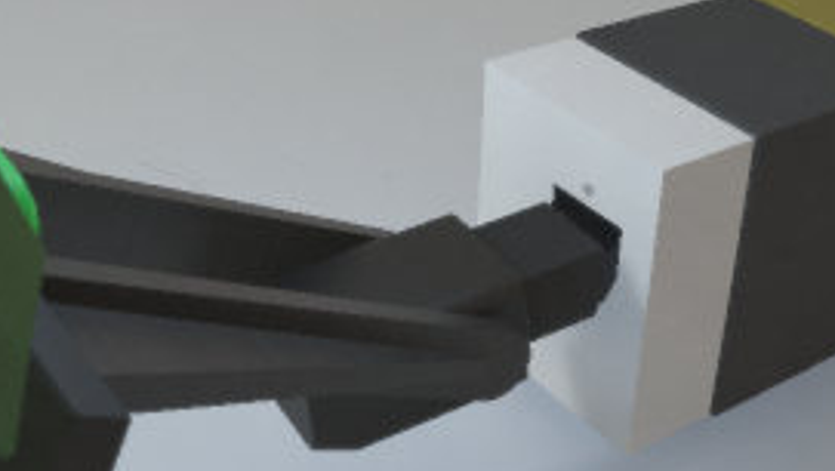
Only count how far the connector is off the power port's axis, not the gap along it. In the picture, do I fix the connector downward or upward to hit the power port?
Fix it upward in the picture.
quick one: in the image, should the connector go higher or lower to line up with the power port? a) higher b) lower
a
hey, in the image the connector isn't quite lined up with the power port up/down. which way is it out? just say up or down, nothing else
down
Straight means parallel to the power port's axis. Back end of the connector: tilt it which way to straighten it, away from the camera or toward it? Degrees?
Toward the camera, 7°
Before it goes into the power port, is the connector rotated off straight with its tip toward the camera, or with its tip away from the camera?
It's rotated with its tip toward the camera.
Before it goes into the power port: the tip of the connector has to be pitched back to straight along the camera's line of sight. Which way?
Away from the lens
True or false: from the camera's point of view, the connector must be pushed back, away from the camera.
False
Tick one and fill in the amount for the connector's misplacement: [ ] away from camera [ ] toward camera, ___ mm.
Away from camera, 1 mm
